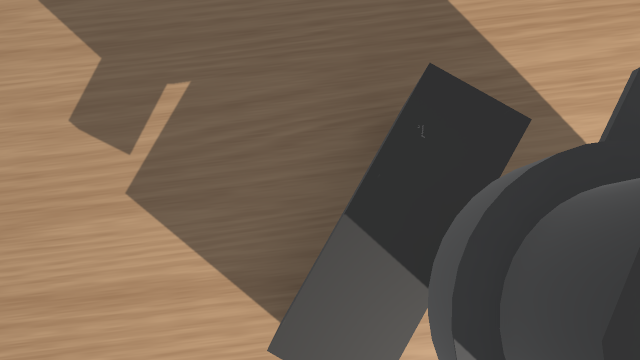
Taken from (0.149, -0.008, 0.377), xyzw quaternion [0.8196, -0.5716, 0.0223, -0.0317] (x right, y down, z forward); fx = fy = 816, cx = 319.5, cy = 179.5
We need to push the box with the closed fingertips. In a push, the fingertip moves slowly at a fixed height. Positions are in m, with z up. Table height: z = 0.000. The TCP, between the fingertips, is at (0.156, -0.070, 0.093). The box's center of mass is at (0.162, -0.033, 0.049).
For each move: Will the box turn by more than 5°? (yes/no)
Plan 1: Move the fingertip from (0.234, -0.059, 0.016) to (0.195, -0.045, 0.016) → no
